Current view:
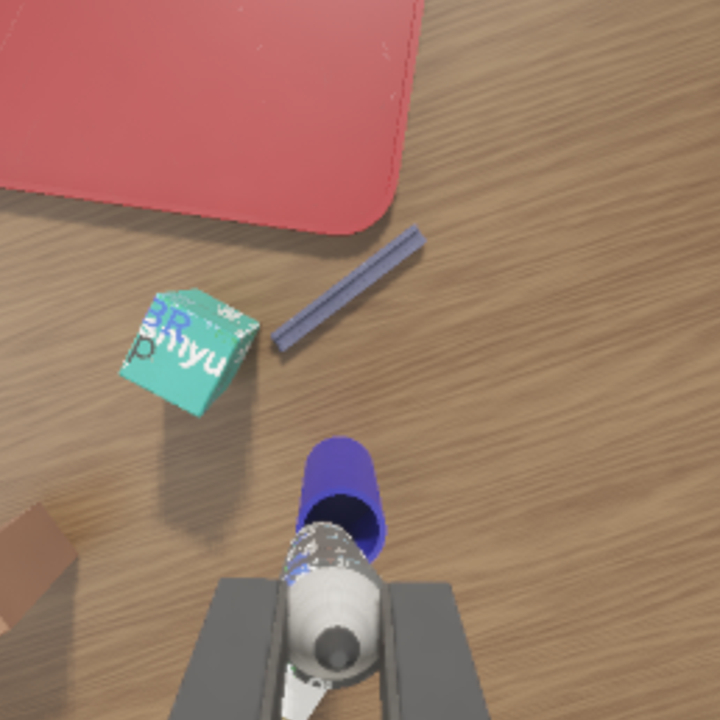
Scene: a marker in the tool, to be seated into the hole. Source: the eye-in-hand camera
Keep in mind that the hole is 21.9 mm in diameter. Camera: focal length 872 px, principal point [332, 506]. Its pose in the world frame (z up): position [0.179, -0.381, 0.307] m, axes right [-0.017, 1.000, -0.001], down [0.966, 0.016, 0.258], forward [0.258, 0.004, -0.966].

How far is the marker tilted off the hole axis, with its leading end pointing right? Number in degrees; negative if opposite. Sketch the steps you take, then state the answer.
Leading end at [322, 556]
50 mm back along its center line: [325, 575]
If it were straight, that would be at [319, 628]
The difference has a component of 5.7 px right
At about 4.63 px/mm, that's 5.7 / 4.63 = 1.2 mm
Its tail end leans asin(1.2 / 50) = 1° that way, so its leading end points left
Answer: -1
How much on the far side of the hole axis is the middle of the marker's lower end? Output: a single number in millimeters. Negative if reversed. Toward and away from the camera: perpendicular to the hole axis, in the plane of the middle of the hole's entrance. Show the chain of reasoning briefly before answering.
Leading end at [322, 556], hole at [341, 531]
Gap along the axis ≈ 12.9 mm
Pushed straight in, it lands at [322, 542]
Its miss has a component of 11.4 px away from the camera
Scale that way ≈ 3.34 px/mm
Offset = 11.4 / 3.34 = 3.4 mm
Answer: 3.4
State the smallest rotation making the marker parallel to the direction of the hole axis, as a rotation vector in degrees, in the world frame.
[1, 13, 0]
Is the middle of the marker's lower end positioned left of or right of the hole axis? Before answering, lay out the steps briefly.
Leading end at [322, 556], hole at [341, 531]
Gap along the axis ≈ 12.9 mm
Pushed straight in, it lands at [322, 542]
Its miss has a component of 18.2 px left
Scale that way ≈ 3.49 px/mm
Offset = 18.2 / 3.49 = 5.2 mm
Answer: Left
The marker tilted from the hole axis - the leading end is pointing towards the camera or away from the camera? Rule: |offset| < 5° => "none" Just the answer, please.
Away
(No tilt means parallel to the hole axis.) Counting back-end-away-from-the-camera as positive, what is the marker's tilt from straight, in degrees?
-13 degrees
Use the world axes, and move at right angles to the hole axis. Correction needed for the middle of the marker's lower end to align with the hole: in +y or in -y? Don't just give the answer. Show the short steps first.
Move right ≈ 5.2 mm, along [-0.01, 1.00, 0.00]
Move away from the camera ≈ -3.4 mm, along [1.00, 0.01, 0.00]
y: 5.2 × 1.0 + -3.4 × 0.01 = 5.2 mm
Answer: +y
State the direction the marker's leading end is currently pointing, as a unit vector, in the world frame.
[0.23, -0.02, -0.97]
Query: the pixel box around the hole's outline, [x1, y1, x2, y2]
[302, 494, 379, 567]
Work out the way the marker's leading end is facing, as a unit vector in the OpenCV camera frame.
[-0.02, -0.03, 1.00]
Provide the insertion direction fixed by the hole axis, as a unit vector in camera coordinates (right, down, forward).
[0.00, -0.26, 0.97]
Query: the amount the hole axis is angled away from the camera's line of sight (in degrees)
17
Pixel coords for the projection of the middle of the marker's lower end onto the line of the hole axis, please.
[341, 544]
